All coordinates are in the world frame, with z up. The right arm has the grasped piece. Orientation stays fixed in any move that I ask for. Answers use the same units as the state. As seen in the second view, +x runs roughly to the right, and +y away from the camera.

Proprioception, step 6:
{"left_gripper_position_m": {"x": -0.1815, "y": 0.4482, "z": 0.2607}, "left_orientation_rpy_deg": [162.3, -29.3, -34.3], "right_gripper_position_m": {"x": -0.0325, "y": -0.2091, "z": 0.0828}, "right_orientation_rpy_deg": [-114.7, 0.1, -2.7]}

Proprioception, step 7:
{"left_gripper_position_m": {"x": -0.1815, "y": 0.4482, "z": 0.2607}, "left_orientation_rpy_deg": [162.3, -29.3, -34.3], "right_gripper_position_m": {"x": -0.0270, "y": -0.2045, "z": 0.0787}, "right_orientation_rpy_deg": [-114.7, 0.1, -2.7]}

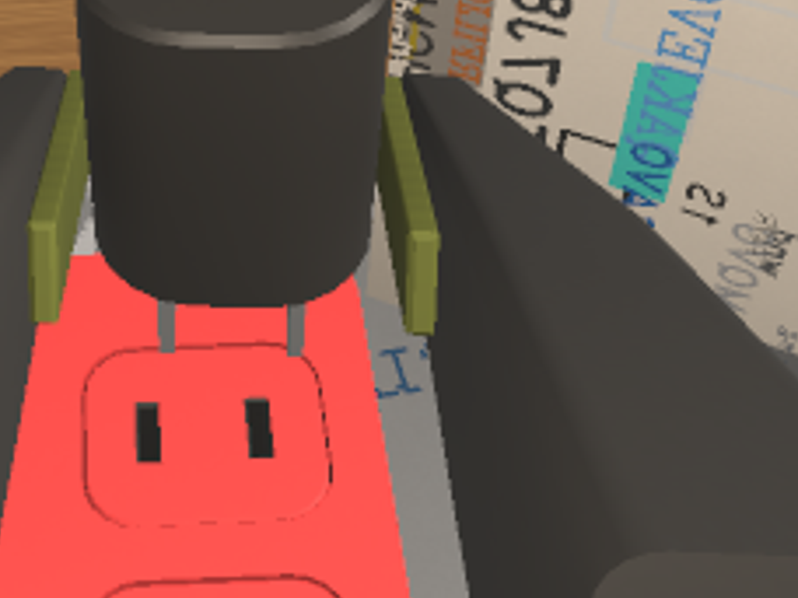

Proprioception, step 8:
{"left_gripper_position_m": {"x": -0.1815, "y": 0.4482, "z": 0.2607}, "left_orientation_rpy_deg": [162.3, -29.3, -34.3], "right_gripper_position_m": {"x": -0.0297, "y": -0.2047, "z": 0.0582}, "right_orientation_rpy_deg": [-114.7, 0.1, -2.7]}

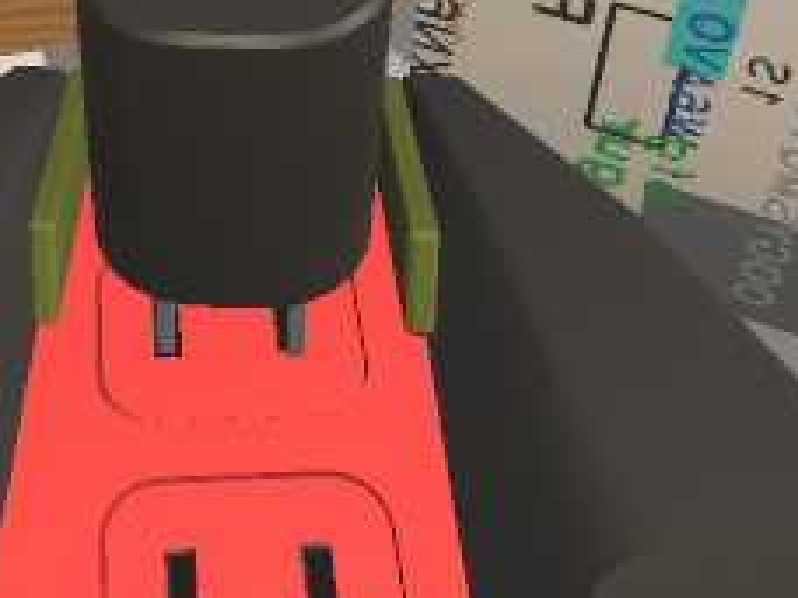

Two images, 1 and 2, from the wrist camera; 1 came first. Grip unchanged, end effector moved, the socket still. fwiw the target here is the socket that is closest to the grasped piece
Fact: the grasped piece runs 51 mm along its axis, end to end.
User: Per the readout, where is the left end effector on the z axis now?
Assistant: 0.2607
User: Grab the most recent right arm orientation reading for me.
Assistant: [-114.7, 0.1, -2.7]
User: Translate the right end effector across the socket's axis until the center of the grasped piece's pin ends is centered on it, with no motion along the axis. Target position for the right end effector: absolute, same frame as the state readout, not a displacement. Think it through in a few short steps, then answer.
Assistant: Now at {"x": -0.0297, "y": -0.2047, "z": 0.0582}
Move by {"x": -0.0002, "y": 0.0053, "z": 0.0000}
x: -0.0297 - 0.0002 = -0.0299
y: -0.2047 + 0.0053 = -0.1994
z: 0.0582 + 0.0000 = 0.0582
So: {"x": -0.0299, "y": -0.1994, "z": 0.0582}
